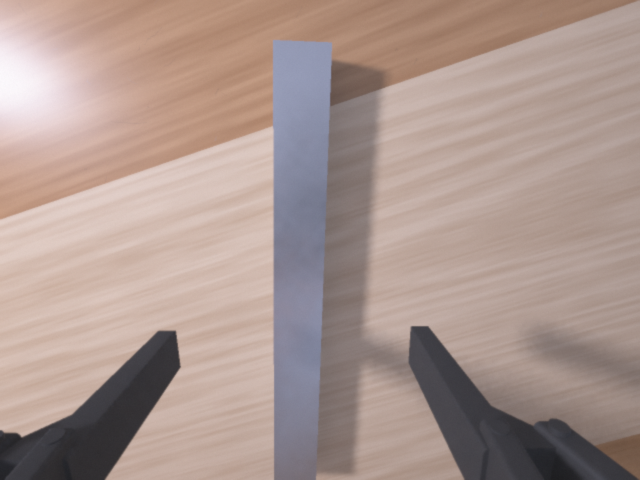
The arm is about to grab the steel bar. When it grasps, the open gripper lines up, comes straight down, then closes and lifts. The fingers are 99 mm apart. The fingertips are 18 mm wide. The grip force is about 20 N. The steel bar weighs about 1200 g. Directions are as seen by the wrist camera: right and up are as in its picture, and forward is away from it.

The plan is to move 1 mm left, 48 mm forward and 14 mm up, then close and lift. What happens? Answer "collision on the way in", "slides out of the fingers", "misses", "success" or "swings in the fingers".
success
